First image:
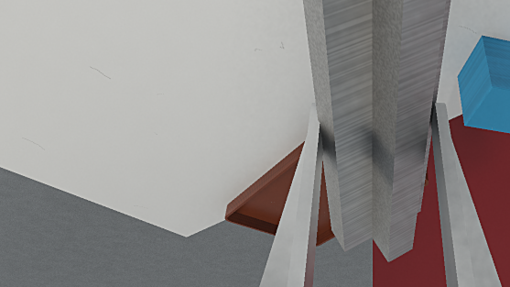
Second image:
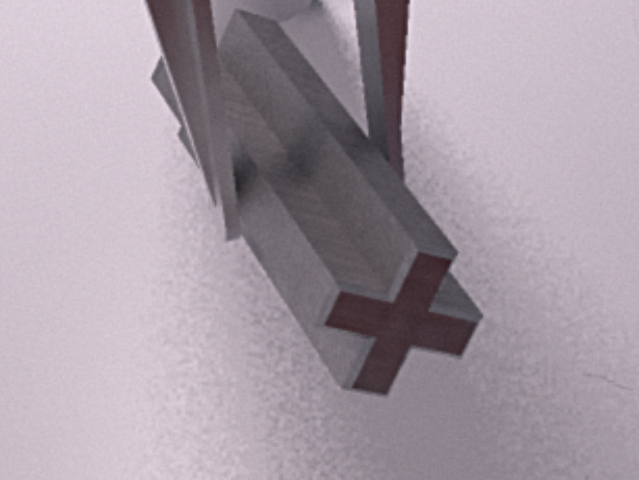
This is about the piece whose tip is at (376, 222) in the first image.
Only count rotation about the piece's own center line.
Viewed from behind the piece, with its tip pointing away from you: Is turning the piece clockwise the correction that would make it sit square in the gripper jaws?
yes
